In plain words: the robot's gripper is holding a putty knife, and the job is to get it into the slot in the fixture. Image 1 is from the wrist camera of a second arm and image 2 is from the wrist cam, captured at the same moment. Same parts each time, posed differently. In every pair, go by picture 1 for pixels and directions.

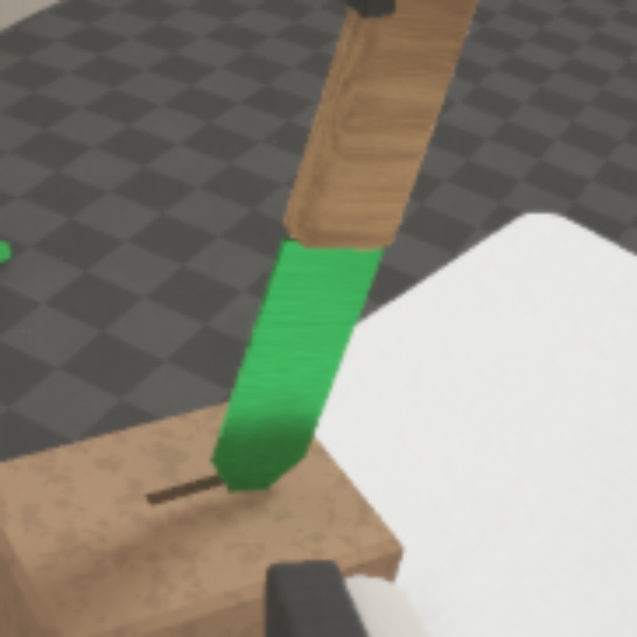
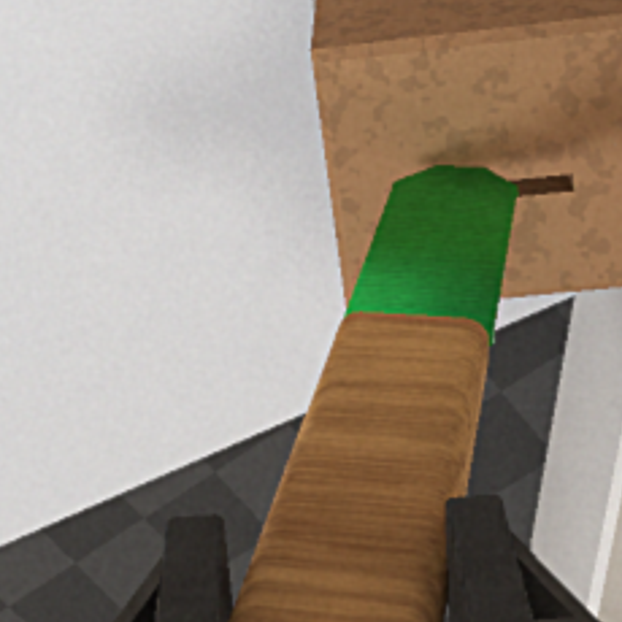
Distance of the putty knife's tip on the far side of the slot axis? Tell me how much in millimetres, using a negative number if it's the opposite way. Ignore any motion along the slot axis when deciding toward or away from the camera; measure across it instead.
0

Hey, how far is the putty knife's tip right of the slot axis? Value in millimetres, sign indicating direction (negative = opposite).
9

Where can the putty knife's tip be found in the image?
(247, 490)

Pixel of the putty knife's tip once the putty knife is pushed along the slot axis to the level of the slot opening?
(246, 493)

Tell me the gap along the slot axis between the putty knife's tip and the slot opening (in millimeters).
1

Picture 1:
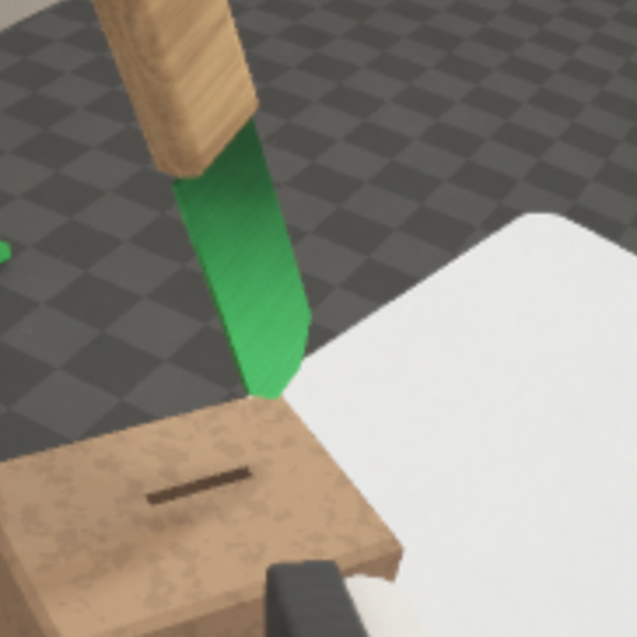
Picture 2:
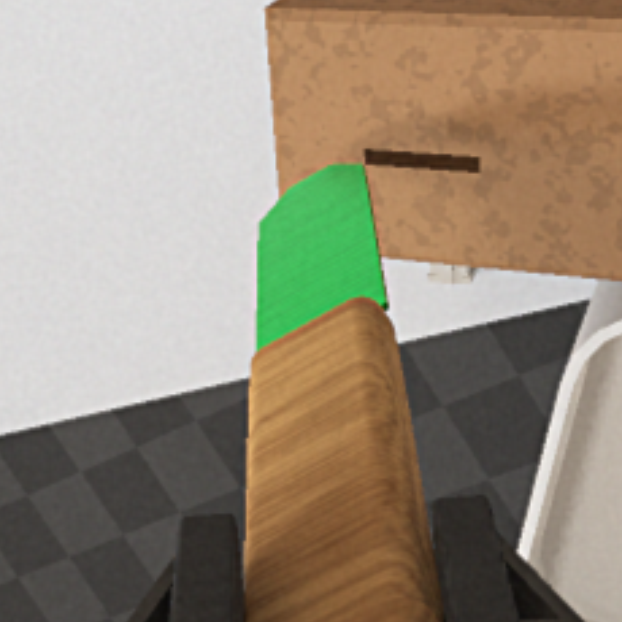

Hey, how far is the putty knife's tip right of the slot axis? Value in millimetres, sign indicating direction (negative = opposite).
14

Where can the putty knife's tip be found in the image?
(288, 383)

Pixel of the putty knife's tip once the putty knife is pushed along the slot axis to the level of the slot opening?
(268, 492)

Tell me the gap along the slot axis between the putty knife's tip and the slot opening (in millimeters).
27

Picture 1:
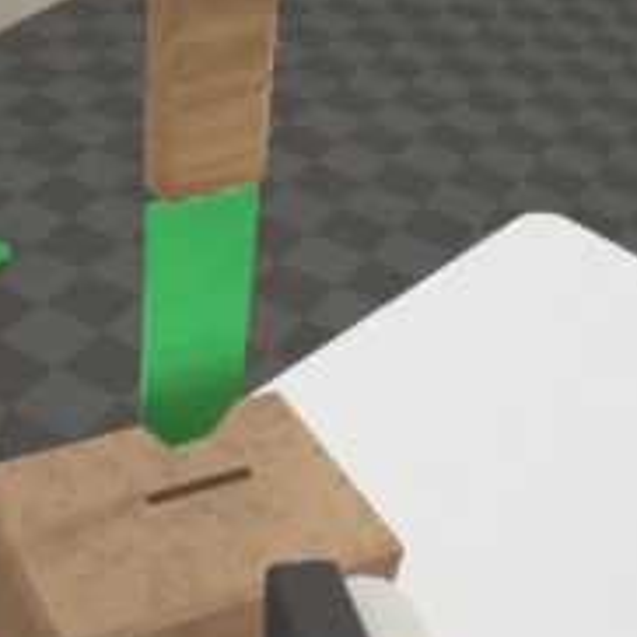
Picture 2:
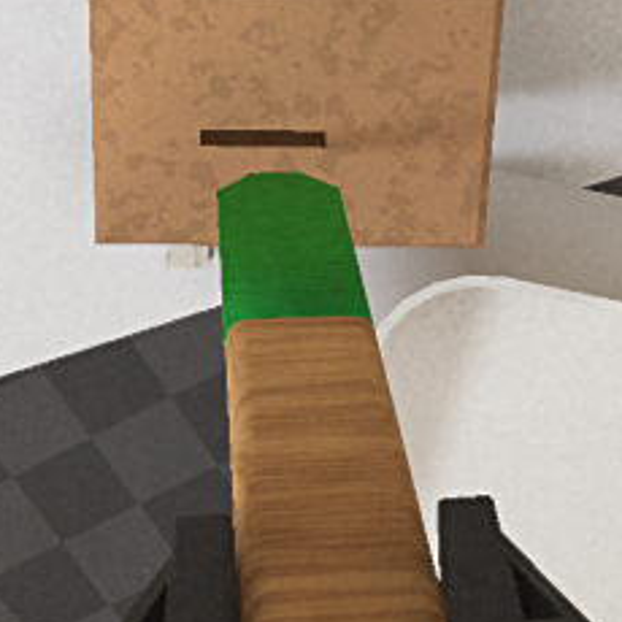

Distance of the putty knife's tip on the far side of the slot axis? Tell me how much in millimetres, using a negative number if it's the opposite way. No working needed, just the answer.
1

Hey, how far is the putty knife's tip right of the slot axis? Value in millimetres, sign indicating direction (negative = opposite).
-3

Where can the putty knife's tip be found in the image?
(189, 441)

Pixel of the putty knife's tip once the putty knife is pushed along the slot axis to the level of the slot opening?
(184, 480)

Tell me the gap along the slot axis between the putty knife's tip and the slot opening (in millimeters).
10

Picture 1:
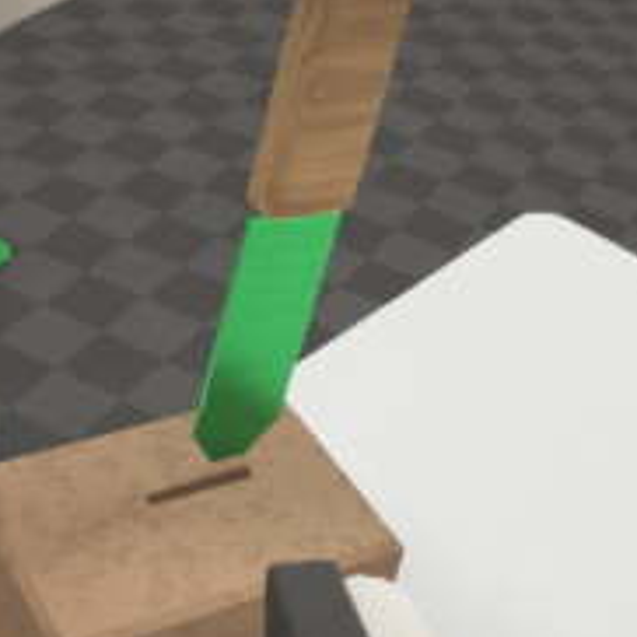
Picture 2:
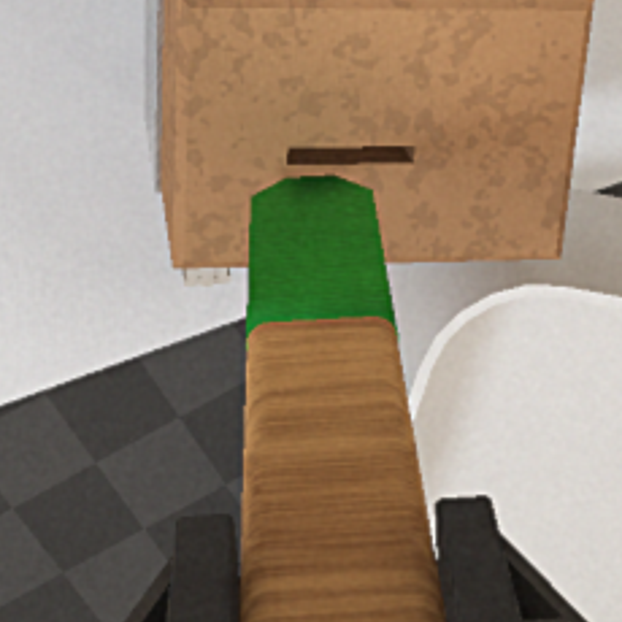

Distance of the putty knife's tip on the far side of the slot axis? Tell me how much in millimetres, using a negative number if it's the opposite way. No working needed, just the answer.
7

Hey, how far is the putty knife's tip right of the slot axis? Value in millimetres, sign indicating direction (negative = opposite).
5

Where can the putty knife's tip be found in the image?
(227, 457)

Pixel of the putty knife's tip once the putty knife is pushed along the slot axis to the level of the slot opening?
(225, 466)

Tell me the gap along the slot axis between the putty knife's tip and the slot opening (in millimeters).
2
